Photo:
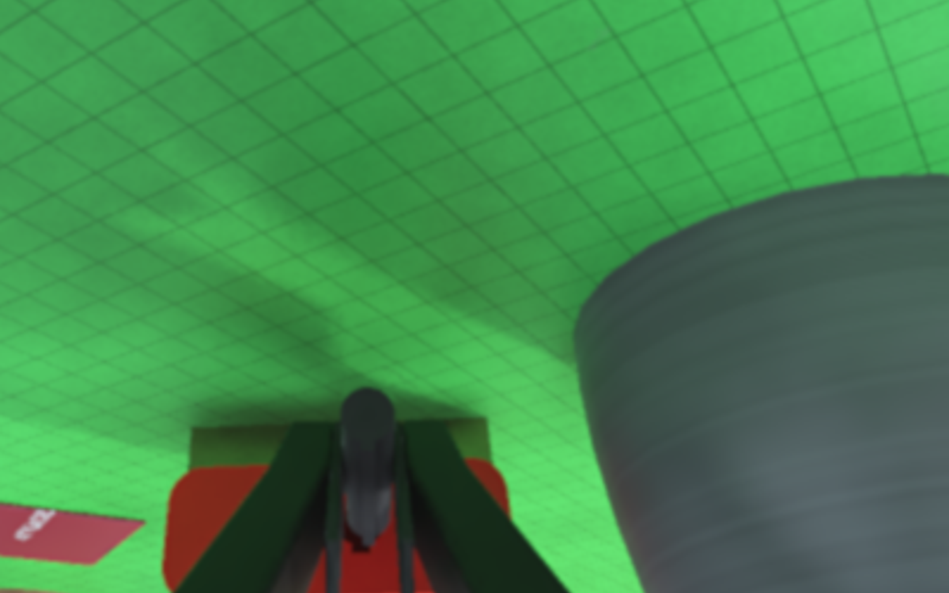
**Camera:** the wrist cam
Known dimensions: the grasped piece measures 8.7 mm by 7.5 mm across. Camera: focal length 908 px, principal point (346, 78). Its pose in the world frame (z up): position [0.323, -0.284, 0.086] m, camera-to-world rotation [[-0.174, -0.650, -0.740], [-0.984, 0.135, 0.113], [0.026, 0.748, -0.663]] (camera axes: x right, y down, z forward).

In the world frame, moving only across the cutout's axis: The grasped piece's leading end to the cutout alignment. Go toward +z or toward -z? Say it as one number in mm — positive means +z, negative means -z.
0
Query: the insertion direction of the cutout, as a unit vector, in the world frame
[-0.99, 0.15, 0.00]
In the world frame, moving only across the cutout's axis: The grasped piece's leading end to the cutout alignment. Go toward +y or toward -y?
+y
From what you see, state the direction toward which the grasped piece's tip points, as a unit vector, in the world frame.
[-0.99, 0.15, 0.00]
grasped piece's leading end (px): (368, 513)
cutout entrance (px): (360, 518)
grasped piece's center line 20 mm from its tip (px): (368, 474)
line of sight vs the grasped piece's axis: 15.9°
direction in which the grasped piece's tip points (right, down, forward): [0.02, 0.66, 0.75]
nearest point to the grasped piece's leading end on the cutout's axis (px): (359, 514)
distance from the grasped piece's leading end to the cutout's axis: 2 mm
